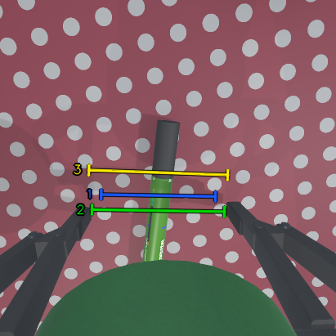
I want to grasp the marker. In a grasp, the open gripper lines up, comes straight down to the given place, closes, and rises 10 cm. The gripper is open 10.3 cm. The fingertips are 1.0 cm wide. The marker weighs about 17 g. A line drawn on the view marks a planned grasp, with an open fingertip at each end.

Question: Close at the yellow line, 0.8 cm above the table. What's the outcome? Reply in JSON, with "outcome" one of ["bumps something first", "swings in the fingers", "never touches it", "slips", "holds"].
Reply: {"outcome": "holds"}
